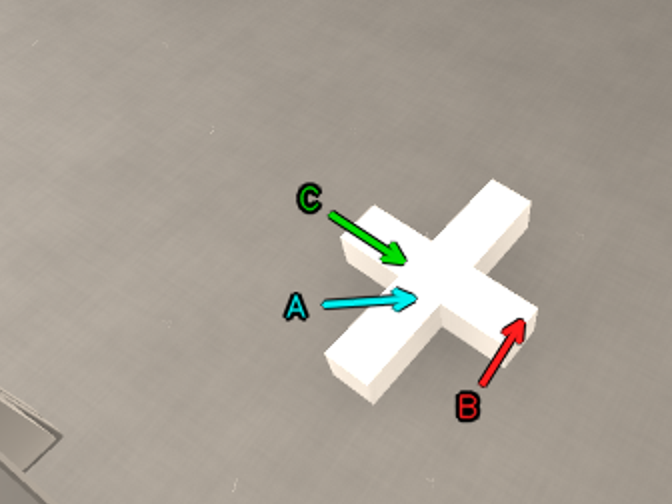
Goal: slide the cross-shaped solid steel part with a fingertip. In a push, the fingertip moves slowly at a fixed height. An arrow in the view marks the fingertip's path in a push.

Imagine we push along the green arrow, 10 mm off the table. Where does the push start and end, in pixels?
From (332, 215) to (401, 260)

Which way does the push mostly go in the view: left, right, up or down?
right

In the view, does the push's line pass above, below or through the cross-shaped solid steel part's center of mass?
Through it

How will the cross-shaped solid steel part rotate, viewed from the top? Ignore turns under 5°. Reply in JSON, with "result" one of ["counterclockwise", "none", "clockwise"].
{"result": "none"}
